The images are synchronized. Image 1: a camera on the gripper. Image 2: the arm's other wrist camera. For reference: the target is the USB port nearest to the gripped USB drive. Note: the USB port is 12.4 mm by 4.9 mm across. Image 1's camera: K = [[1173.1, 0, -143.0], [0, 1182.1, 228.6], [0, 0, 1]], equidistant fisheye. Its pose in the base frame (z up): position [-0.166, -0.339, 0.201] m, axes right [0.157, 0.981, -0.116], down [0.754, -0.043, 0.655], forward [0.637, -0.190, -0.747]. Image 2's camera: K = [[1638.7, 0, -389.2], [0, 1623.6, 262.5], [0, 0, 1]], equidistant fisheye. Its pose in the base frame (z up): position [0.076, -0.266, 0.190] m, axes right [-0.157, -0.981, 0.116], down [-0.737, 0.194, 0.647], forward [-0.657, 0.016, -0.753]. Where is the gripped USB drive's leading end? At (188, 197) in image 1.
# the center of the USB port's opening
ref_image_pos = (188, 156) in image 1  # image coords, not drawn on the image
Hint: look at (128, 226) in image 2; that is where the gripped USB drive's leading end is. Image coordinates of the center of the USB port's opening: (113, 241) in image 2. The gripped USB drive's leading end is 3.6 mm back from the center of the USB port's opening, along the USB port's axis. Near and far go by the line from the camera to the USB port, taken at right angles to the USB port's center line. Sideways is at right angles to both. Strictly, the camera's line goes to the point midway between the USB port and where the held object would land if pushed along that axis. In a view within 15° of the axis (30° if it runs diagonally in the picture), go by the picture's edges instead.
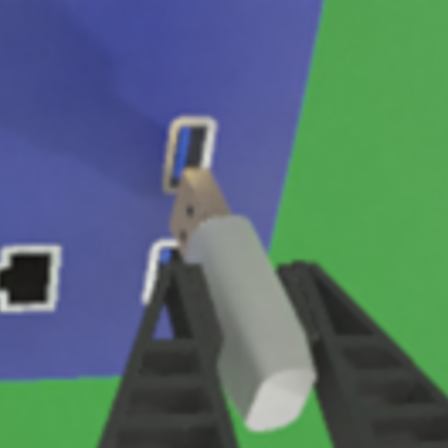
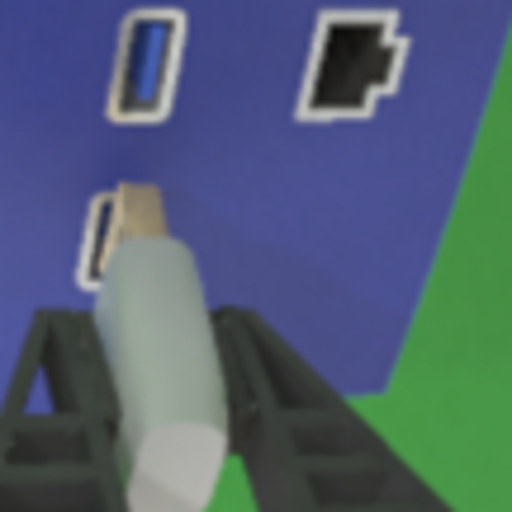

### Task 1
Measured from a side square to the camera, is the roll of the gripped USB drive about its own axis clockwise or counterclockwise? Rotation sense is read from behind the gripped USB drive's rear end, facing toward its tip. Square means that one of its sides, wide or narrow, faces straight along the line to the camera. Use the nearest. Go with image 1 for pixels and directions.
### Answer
clockwise

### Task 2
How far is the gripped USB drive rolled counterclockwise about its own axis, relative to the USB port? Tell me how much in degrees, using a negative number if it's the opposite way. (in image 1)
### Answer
-3

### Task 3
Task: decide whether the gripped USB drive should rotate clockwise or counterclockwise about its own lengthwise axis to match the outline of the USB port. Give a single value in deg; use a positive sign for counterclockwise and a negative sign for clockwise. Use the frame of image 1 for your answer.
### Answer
3

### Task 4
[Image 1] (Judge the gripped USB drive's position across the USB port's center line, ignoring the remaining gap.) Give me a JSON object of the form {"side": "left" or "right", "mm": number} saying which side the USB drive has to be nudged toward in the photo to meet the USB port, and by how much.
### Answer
{"side": "right", "mm": 2.1}

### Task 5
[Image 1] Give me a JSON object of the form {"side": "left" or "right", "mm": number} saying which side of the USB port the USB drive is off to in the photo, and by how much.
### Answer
{"side": "left", "mm": 2.1}

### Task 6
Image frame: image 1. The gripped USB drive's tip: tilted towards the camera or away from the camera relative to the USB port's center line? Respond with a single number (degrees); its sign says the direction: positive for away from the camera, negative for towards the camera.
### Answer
-6

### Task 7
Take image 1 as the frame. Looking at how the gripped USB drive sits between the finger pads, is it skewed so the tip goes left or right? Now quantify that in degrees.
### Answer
left, 8°

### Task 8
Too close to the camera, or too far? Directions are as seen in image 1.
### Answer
Too far.

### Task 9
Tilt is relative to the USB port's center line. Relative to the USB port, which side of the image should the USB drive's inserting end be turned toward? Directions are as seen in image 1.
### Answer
Right
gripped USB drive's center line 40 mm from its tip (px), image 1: (280, 399)
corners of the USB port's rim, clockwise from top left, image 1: (178, 124), (209, 123), (198, 187), (168, 188)
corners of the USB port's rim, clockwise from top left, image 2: (101, 200), (141, 199), (124, 279), (85, 281)
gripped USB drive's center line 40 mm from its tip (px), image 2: (175, 473)
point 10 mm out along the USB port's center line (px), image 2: (133, 298)
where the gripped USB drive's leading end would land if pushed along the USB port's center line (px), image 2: (121, 207)
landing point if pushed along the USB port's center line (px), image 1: (183, 182)
